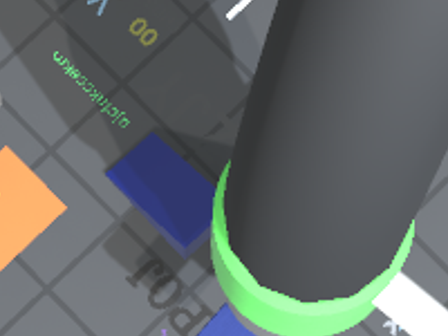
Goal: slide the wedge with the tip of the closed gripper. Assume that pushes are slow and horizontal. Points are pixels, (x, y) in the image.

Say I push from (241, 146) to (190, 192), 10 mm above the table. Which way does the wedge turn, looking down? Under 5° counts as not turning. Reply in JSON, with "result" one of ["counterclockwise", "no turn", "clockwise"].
{"result": "no turn"}
